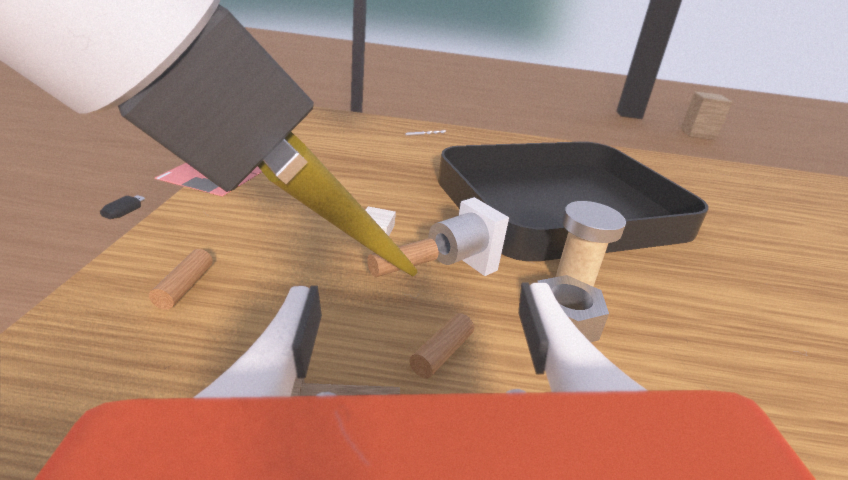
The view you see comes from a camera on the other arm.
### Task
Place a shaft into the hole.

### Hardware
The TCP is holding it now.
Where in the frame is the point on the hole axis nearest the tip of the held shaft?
[432, 247]

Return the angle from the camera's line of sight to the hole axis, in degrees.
52°

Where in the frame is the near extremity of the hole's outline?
[449, 241]

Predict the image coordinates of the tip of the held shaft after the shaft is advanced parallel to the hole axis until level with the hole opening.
[441, 245]

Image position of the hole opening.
[442, 244]

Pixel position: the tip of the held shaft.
[431, 249]

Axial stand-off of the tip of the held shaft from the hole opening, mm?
8 mm

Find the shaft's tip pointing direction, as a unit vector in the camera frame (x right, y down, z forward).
[0.83, -0.21, 0.51]

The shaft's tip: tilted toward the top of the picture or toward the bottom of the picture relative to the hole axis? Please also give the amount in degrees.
Down, 4°

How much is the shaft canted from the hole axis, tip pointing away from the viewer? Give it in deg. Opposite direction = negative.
-5

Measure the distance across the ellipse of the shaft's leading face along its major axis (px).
22 px

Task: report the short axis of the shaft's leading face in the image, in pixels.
12 px

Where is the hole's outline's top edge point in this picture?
[438, 233]

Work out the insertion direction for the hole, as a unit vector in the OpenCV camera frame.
[0.77, -0.26, 0.59]

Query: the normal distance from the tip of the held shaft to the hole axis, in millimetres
2 mm
